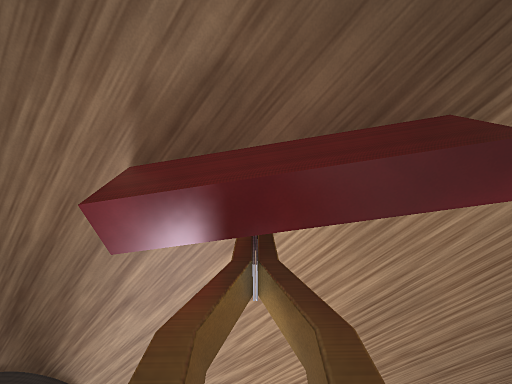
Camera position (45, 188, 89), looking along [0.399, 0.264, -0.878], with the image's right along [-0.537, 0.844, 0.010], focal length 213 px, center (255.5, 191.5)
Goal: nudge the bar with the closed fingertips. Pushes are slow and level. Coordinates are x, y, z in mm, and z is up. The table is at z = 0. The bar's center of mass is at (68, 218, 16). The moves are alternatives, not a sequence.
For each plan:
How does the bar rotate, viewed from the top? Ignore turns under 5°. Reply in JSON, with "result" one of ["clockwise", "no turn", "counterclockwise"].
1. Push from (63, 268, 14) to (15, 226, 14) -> {"result": "counterclockwise"}
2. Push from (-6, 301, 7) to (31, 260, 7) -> {"result": "no turn"}
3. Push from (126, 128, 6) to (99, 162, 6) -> {"result": "no turn"}
